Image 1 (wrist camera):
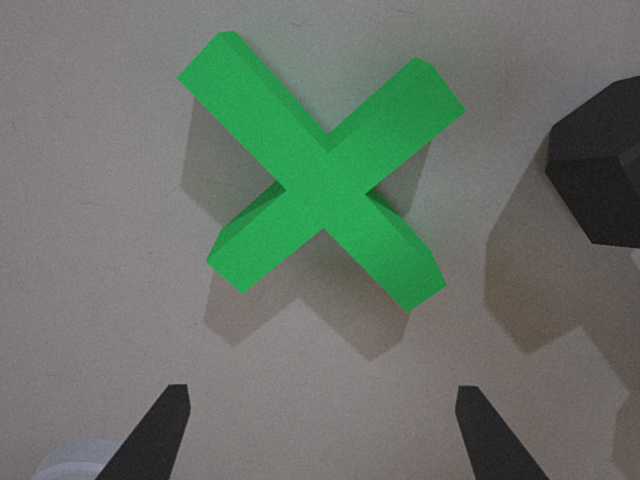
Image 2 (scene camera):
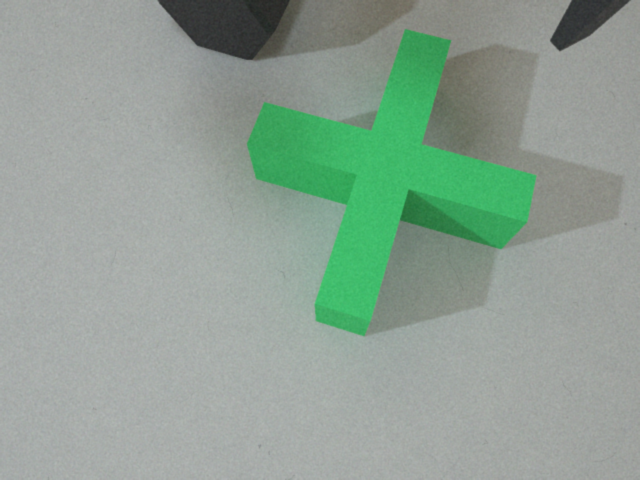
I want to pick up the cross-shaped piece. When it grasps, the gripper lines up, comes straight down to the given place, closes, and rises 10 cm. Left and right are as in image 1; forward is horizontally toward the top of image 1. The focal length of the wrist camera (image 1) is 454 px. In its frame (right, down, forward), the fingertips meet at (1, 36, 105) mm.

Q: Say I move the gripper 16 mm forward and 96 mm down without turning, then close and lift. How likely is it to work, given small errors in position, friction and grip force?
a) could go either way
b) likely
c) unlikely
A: a
